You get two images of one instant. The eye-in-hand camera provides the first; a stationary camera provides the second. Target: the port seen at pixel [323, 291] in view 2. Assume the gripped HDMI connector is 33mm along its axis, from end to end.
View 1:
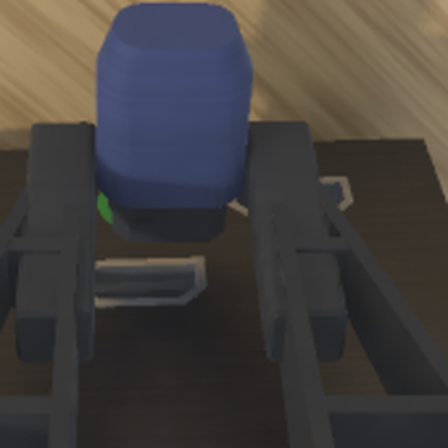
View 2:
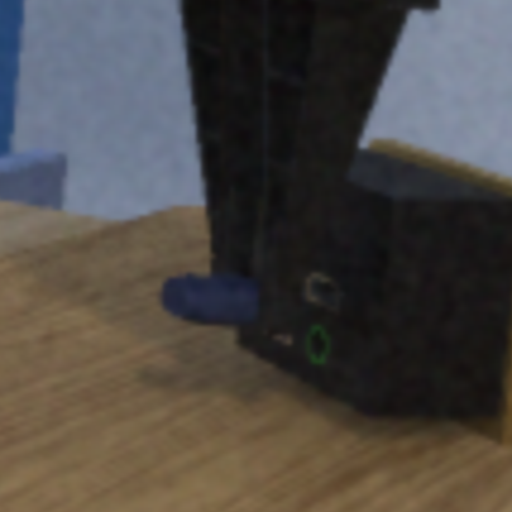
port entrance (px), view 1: [139, 282]
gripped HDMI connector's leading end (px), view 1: [168, 229]
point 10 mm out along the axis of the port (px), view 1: [139, 224]
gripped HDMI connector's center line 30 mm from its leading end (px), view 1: [174, 45]
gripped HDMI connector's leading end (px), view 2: [296, 304]
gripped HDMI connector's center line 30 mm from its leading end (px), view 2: [184, 298]
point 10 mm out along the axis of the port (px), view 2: [286, 291]
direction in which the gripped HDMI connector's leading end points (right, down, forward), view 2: [0.96, 0.07, 0.27]
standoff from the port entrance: 4.7 mm
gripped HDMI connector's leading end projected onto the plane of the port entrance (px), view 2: [314, 304]
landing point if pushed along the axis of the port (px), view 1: [167, 255]
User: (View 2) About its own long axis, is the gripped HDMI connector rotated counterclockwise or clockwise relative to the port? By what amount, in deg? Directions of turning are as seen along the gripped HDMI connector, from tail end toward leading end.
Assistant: clockwise, 2.2°
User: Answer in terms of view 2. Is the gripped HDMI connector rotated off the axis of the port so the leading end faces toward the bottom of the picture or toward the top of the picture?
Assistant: down
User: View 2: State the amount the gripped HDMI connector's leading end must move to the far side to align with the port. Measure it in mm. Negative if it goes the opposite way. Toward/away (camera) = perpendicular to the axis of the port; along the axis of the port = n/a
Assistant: -4.6
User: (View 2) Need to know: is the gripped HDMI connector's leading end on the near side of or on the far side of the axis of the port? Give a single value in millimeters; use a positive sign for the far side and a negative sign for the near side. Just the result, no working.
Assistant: 4.6
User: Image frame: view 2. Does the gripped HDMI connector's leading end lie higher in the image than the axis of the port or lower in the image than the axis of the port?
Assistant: lower
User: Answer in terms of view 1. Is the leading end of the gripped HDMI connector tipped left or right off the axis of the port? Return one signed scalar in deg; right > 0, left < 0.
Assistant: -0.4
